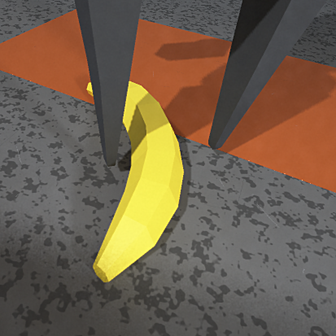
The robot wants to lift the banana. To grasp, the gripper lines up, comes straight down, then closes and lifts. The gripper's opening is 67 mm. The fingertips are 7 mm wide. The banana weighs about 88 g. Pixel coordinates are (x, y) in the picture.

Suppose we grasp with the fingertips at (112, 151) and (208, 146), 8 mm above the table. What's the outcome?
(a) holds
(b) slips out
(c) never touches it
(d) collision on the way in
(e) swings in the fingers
a
